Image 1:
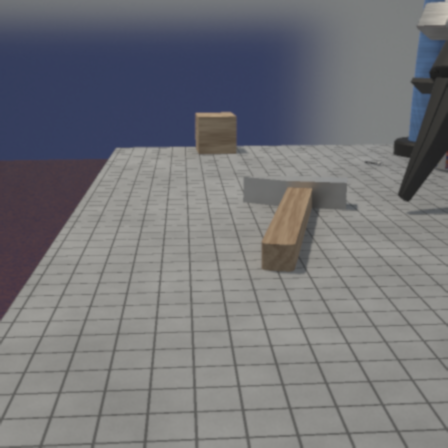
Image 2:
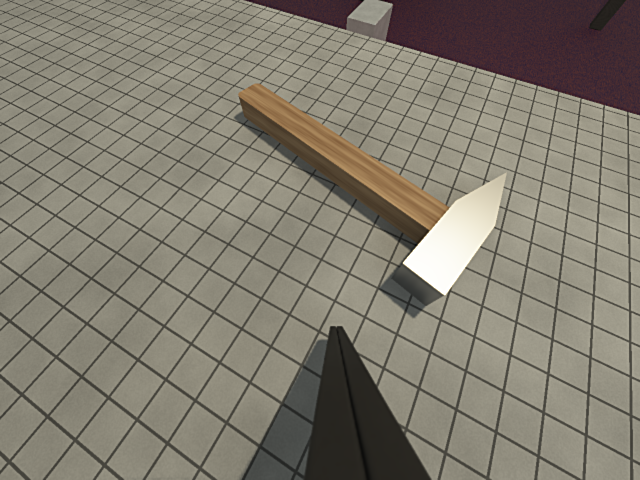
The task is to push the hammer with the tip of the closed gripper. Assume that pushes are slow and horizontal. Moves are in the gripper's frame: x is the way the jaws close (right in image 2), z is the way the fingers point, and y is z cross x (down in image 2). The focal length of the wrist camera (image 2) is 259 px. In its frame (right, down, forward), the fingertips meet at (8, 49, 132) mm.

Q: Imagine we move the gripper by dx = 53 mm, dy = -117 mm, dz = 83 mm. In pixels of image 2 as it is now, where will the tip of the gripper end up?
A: (398, 136)

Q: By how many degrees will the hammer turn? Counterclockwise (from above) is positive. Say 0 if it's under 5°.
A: -40

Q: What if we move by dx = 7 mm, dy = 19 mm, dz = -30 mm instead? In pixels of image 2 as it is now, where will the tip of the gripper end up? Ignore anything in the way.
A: (358, 418)

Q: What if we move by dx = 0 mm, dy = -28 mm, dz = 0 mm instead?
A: (336, 283)
